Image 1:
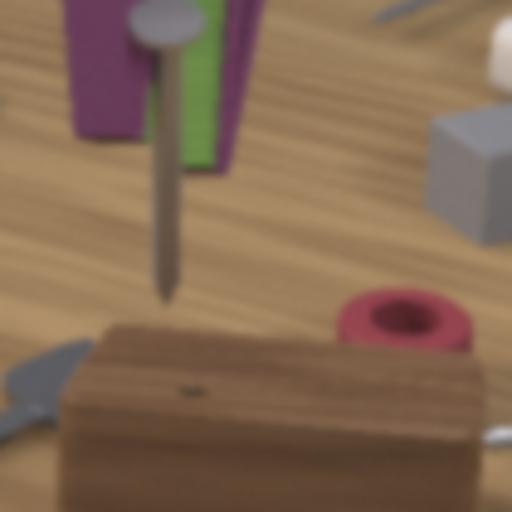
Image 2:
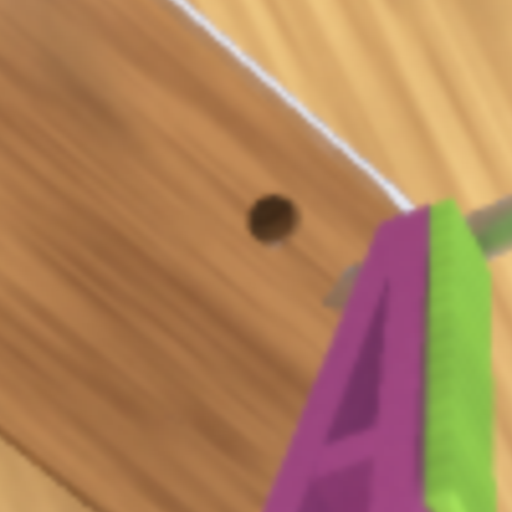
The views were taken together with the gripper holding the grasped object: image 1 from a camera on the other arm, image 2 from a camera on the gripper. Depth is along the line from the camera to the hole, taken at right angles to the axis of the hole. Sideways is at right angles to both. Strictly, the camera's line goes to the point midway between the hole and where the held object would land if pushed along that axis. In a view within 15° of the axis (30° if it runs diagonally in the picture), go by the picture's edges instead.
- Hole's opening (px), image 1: x=195, y=390
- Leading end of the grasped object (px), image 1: x=166, y=305
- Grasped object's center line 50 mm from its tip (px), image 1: x=166, y=60
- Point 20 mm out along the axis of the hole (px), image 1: x=201, y=262
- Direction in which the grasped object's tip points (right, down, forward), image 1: [-0.08, 0.64, 0.76]
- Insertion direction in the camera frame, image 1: [-0.07, 0.96, 0.27]
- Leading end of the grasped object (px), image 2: x=324, y=303
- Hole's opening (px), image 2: x=272, y=220
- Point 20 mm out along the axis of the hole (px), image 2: x=310, y=282
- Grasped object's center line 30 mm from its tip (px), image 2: x=506, y=225
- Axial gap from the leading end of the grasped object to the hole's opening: 12.5 mm
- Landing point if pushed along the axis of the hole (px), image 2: x=300, y=264
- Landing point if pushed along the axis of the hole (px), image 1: x=162, y=384

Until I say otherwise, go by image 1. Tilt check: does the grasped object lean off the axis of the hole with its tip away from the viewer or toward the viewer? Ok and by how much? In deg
Away, 34.1°

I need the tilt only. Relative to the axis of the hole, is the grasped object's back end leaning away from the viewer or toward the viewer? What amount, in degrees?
Toward, 34.1°

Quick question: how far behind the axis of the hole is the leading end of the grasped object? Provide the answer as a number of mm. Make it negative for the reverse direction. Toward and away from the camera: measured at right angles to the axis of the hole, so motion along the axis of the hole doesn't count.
2.1

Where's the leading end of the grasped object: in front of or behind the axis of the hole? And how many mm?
Behind, 2.1 mm

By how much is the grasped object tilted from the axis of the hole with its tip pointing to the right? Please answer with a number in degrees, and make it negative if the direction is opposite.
1.3

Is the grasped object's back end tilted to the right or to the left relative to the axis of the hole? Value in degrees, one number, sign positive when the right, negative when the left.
-1.3
